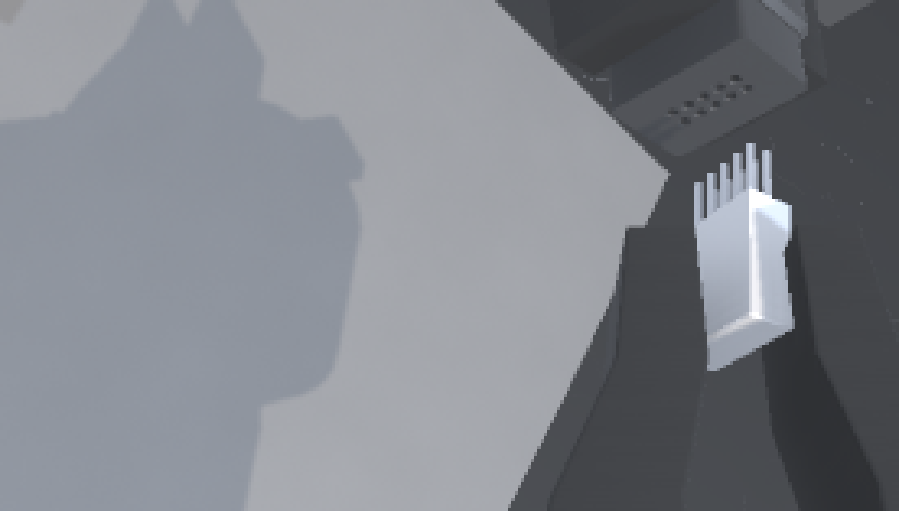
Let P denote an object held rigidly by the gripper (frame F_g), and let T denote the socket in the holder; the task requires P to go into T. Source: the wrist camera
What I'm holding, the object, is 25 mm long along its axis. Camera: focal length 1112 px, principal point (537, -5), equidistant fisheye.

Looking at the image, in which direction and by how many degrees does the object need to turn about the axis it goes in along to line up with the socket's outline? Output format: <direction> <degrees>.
clockwise 14
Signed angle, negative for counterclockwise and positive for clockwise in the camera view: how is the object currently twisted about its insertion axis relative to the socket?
-14°
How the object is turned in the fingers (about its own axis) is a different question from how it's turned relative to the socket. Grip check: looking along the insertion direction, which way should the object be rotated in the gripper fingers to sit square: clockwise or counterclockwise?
Counterclockwise
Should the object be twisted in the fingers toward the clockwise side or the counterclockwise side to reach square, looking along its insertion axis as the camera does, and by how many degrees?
the counterclockwise side, 29 degrees
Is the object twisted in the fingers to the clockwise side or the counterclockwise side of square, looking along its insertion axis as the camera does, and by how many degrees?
the clockwise side, 29 degrees
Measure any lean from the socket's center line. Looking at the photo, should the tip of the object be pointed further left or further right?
It should be pointed further left.
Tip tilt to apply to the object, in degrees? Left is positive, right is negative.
+4°
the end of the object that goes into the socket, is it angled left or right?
right
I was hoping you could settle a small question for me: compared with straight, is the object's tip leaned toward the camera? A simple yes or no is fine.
No
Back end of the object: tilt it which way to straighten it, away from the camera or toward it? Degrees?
Away from the camera, 3°
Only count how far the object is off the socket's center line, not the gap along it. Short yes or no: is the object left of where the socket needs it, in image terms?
No
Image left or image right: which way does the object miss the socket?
Image right
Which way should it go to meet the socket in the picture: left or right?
Left
